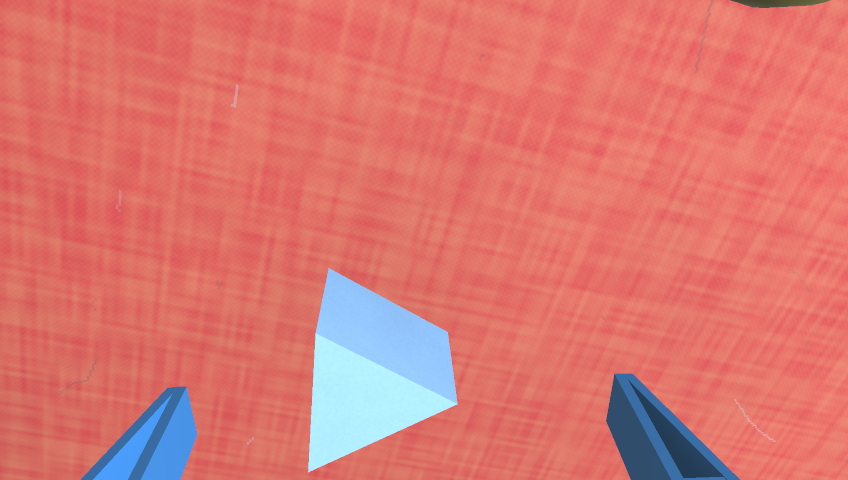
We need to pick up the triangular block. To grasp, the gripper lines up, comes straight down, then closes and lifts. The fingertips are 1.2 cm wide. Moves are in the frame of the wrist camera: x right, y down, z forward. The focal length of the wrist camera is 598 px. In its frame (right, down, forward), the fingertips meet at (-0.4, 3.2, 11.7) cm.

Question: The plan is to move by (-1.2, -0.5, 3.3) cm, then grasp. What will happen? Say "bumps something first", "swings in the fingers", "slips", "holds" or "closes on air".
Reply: holds

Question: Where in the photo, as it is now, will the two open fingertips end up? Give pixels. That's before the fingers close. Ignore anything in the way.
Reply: (195, 351) and (522, 342)

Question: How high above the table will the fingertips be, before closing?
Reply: 0.6 cm

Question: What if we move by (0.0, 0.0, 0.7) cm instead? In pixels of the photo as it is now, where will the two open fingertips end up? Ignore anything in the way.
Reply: (204, 401) and (600, 389)

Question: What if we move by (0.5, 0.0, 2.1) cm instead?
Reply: (249, 384) and (602, 373)
